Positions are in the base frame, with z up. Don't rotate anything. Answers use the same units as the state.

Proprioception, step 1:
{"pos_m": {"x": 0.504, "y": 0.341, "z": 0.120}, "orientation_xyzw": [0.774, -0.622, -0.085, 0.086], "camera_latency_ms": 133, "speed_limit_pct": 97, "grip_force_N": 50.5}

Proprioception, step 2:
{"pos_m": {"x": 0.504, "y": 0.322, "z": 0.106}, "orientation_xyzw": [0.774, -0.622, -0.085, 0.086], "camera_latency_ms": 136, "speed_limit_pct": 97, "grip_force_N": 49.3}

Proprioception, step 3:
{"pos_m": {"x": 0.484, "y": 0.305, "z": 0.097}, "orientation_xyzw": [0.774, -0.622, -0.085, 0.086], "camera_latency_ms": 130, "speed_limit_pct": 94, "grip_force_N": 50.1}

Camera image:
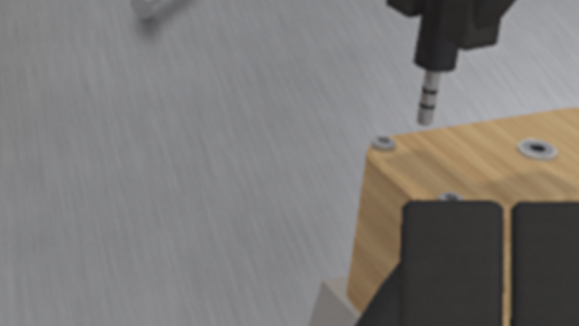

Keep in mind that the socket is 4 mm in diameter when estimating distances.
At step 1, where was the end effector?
{"x": 0.504, "y": 0.341, "z": 0.120}
